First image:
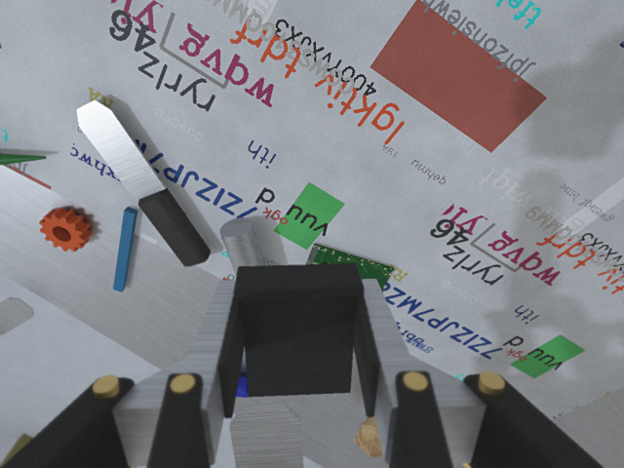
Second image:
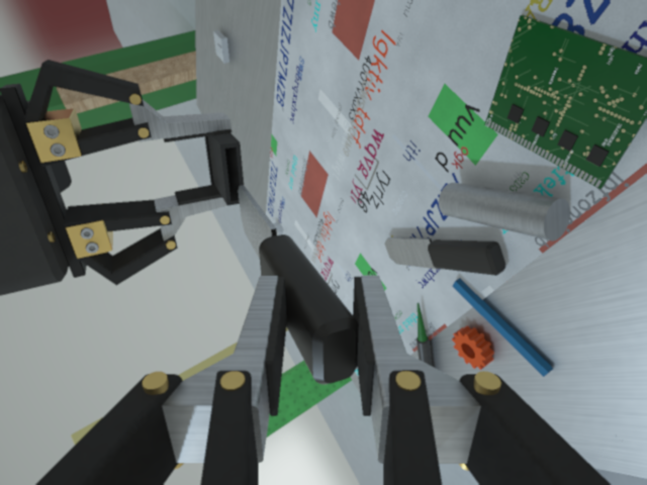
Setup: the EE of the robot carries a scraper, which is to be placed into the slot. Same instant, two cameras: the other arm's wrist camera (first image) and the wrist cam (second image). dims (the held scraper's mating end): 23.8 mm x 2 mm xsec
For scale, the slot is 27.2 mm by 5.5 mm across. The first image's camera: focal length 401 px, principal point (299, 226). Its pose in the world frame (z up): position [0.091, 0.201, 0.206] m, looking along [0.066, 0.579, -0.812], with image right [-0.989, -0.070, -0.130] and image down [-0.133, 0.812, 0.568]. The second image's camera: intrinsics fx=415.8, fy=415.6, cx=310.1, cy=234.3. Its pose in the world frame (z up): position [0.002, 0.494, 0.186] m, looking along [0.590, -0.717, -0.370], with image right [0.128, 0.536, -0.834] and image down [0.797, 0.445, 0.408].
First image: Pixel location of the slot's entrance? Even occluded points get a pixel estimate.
(299, 382)

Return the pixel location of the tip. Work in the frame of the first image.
(263, 404)

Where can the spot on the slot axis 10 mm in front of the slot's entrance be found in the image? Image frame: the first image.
(299, 405)

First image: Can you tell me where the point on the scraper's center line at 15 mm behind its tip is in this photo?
(266, 436)

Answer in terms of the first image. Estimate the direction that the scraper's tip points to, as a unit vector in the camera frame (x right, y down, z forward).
[-0.04, -0.91, -0.41]

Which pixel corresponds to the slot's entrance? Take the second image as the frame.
(233, 175)

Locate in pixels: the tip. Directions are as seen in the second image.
(240, 203)

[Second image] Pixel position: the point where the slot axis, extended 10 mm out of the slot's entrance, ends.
(238, 181)

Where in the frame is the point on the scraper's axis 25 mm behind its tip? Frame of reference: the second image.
(253, 223)

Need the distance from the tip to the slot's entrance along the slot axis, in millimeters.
9.2

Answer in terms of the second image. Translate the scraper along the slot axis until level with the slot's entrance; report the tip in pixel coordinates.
(236, 197)

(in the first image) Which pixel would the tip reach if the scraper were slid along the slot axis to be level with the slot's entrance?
(262, 384)

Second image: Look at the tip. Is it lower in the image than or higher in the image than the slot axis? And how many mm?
11.7 mm lower

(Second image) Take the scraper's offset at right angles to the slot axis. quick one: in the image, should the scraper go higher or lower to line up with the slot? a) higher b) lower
a

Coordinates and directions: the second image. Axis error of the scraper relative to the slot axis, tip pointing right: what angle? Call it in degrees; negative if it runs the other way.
1.0

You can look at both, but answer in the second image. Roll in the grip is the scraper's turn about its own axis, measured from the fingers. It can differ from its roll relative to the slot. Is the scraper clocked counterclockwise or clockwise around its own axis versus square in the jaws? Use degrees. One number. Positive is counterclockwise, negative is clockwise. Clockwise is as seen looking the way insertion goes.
0.8

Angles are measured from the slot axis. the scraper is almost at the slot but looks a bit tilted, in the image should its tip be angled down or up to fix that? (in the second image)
its tip should be angled up.

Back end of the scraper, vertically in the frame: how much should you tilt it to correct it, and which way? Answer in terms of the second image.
2.2°, down
